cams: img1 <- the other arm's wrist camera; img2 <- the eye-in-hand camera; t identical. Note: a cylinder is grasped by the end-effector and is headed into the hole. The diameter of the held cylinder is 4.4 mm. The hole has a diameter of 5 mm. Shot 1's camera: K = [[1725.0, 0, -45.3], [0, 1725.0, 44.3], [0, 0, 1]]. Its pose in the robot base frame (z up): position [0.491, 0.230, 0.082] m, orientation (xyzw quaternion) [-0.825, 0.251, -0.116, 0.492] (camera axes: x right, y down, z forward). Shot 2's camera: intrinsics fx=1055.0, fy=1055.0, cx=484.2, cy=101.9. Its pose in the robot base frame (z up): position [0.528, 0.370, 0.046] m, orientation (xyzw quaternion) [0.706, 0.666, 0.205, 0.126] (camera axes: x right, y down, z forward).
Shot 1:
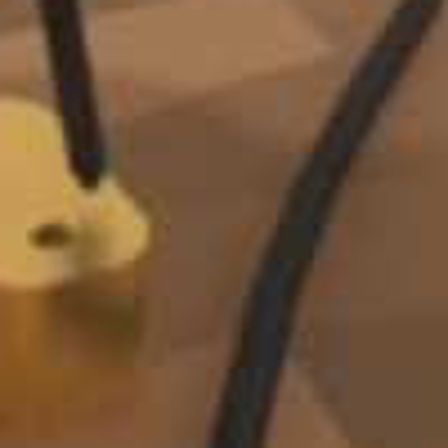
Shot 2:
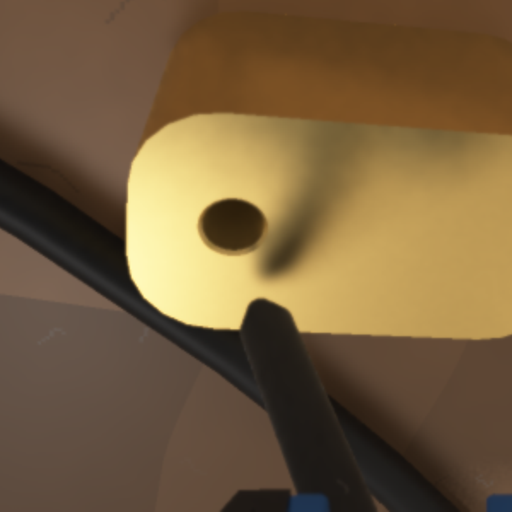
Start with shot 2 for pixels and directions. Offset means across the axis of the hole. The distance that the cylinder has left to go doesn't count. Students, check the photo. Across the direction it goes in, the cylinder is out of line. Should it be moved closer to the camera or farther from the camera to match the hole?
Closer
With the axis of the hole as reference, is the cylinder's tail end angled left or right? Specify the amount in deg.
right, 17°
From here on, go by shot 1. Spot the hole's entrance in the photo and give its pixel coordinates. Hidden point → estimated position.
(51, 233)
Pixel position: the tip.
(91, 188)
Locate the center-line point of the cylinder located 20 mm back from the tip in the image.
(61, 14)
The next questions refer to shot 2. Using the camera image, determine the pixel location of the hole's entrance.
(232, 227)
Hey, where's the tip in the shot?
(258, 307)
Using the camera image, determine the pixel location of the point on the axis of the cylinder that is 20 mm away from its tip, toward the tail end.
(328, 482)
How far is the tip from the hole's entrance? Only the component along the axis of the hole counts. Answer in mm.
2.5 mm
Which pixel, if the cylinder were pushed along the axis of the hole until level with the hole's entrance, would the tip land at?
(260, 289)
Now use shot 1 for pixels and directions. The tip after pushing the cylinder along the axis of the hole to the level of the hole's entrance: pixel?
(92, 207)
